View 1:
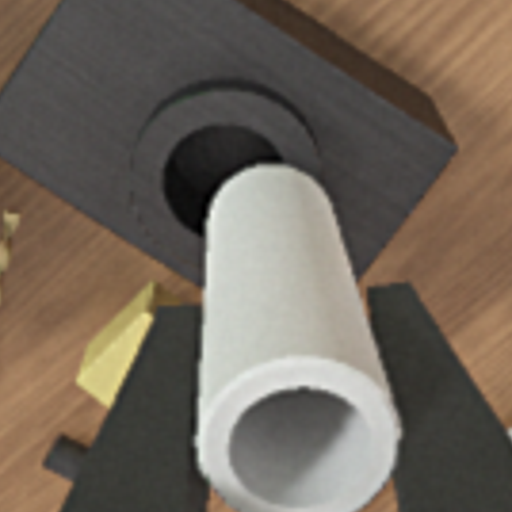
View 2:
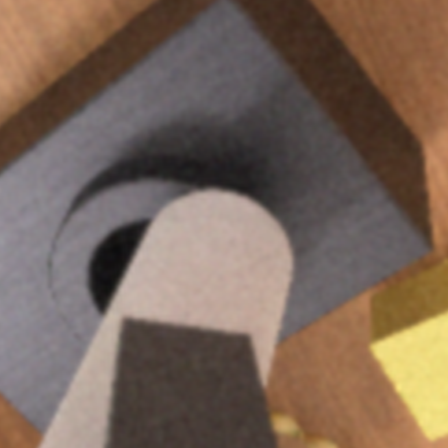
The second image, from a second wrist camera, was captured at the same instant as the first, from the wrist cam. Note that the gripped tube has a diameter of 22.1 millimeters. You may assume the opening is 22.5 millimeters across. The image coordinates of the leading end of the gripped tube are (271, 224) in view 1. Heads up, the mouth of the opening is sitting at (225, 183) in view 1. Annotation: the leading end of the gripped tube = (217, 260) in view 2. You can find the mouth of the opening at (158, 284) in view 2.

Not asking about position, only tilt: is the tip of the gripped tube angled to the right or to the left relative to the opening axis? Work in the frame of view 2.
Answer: Right
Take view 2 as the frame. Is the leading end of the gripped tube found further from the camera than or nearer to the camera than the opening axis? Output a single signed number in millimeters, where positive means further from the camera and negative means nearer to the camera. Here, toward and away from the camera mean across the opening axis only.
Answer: -7.7
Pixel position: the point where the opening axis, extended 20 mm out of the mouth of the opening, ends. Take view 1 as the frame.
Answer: (220, 223)
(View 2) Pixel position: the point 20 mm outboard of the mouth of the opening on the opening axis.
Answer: (137, 357)
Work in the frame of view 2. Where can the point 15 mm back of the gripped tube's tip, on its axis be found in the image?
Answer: (199, 308)
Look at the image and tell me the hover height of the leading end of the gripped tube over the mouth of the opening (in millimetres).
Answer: 2.0 mm
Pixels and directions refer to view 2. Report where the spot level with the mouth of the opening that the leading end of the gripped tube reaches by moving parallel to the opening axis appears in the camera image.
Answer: (218, 253)
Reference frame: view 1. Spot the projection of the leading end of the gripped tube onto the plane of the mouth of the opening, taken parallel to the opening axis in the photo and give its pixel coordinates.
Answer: (271, 220)
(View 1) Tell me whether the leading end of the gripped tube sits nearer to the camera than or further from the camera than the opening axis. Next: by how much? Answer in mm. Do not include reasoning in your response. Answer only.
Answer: Further, 6.7 mm
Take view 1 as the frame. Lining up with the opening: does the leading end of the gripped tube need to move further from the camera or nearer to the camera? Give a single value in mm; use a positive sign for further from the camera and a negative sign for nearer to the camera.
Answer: -6.7
